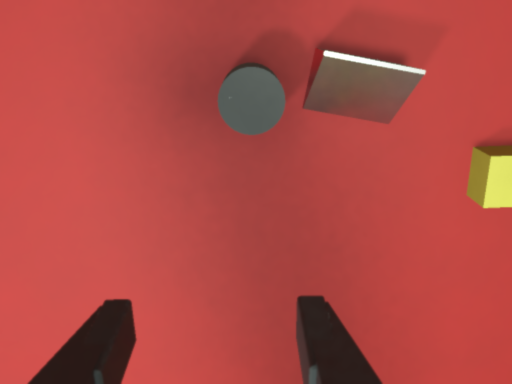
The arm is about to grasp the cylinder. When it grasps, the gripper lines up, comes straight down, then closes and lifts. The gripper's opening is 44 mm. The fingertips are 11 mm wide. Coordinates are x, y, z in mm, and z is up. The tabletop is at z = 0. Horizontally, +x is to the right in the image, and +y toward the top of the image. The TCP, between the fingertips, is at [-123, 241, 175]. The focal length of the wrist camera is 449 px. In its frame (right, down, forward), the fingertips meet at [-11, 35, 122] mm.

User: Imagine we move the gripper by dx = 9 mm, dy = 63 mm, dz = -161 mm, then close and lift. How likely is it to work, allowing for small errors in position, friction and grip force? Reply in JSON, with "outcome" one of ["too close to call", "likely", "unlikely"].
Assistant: {"outcome": "unlikely"}

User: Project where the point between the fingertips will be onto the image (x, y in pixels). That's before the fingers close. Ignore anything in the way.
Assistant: [247, 46]

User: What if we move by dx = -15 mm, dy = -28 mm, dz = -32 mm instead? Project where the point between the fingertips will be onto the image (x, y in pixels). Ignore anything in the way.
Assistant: [182, 330]

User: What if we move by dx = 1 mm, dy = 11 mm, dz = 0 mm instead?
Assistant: [218, 284]
